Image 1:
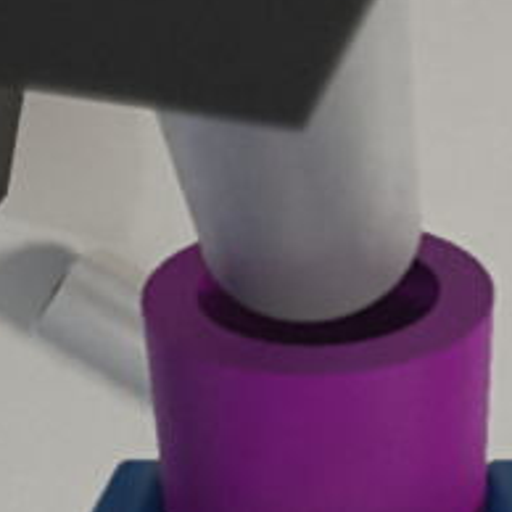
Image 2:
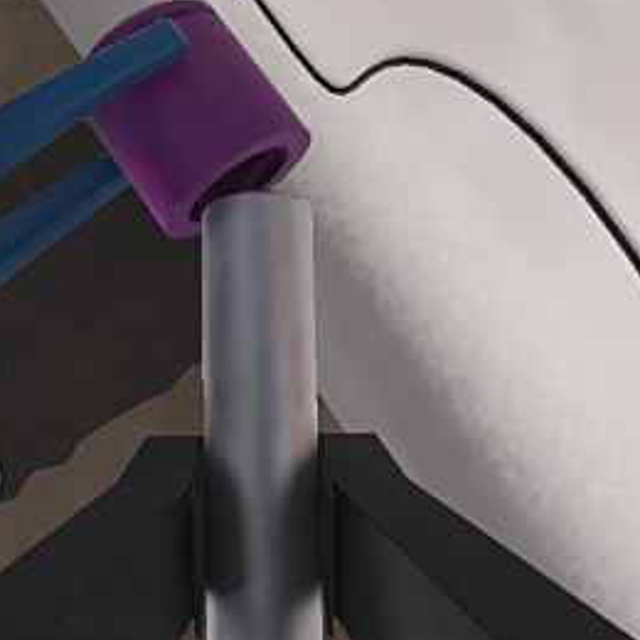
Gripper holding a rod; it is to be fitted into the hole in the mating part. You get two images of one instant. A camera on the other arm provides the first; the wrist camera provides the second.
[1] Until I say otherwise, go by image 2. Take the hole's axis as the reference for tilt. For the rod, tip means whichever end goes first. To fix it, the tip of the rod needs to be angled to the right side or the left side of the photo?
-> It needs to be angled to the left side.
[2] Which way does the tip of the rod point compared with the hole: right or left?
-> Right
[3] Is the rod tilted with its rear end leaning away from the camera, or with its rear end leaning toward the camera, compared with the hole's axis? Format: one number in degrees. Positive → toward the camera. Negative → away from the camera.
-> 11
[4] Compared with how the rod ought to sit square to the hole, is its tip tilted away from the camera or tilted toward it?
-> Away from the camera
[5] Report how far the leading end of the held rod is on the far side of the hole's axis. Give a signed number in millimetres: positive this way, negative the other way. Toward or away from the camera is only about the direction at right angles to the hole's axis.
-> 0
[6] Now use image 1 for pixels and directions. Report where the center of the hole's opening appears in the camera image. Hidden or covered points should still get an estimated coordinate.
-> (318, 288)
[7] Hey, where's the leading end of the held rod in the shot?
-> (311, 229)
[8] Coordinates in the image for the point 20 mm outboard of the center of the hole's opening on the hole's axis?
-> (309, 30)
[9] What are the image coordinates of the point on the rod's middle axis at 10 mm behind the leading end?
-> (296, 150)
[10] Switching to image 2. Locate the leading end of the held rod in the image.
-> (257, 208)
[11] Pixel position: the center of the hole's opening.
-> (239, 184)
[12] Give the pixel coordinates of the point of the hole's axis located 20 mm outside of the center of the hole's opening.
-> (311, 284)
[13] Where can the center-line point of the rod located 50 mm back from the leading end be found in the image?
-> (262, 527)
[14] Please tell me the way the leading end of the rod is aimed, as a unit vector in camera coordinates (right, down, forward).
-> [-0.02, -0.99, 0.13]
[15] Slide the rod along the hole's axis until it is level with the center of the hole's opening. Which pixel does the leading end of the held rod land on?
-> (240, 183)
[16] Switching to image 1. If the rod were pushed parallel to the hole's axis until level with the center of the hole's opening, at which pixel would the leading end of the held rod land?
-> (313, 287)
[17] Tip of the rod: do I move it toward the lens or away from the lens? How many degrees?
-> Toward the lens, 33°
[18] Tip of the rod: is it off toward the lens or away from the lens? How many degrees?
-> Away from the lens, 33°
